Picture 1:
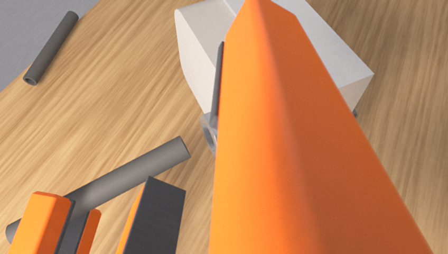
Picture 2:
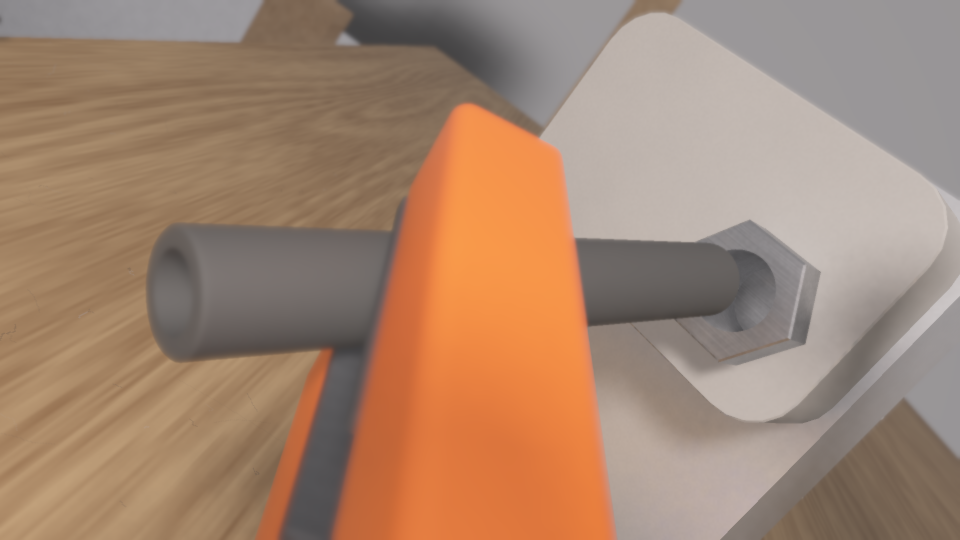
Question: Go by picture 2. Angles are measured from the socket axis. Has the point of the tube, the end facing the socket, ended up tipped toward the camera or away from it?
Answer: Toward the camera

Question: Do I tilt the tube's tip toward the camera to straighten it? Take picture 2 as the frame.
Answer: No.

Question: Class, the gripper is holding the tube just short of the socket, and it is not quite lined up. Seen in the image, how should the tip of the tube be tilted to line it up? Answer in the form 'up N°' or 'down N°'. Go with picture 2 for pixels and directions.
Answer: down 11.3°

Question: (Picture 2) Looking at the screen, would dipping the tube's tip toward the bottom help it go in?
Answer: Yes
